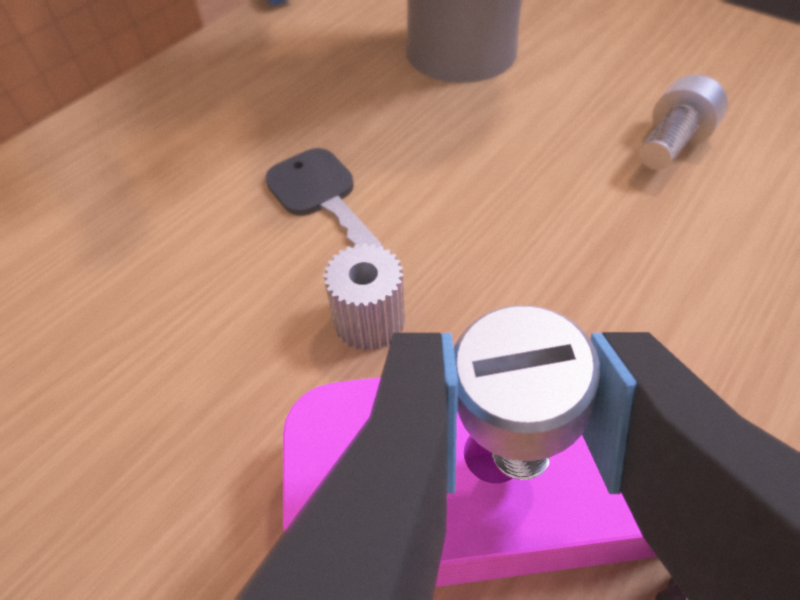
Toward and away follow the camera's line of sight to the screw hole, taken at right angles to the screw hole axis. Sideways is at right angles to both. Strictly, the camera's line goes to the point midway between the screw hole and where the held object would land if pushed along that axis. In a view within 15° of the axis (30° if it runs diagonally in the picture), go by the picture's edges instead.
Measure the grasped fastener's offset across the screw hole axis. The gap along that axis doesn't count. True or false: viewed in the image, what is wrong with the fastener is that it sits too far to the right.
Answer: True
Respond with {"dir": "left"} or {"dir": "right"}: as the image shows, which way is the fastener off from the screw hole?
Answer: {"dir": "right"}
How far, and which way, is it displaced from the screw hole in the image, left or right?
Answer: 5.3 mm right
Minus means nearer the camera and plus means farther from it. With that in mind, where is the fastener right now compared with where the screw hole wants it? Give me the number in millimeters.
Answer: -1.4 mm
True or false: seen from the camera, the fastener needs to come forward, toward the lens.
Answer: False
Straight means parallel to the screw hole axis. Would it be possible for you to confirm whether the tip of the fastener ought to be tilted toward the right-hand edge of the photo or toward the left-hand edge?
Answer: It ought to be tilted toward the left-hand edge.
